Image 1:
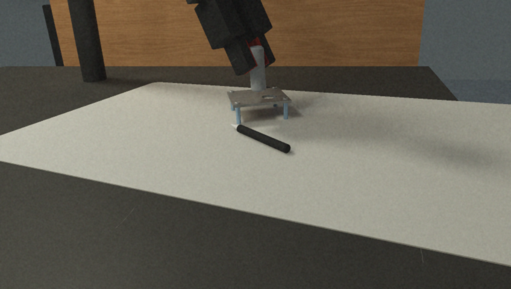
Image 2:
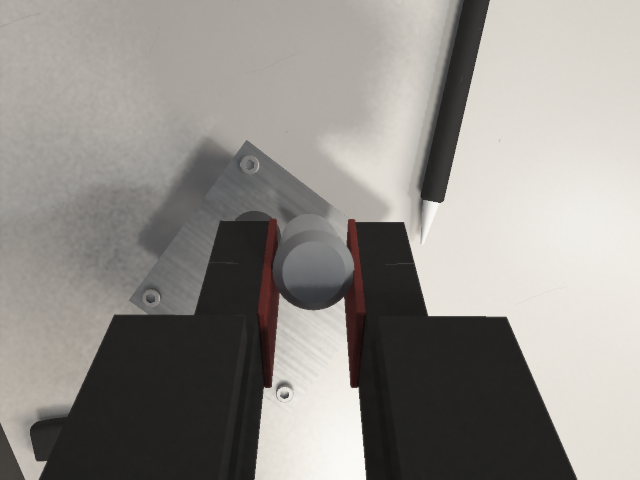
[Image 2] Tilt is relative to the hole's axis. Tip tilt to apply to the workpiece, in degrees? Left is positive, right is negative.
-1.8°

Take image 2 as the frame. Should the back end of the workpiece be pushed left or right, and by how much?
Left, 1.8°

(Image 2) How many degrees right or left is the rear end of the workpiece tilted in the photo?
1.8° right.

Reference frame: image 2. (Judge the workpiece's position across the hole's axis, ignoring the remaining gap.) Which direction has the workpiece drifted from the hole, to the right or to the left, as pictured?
It has drifted to the right.
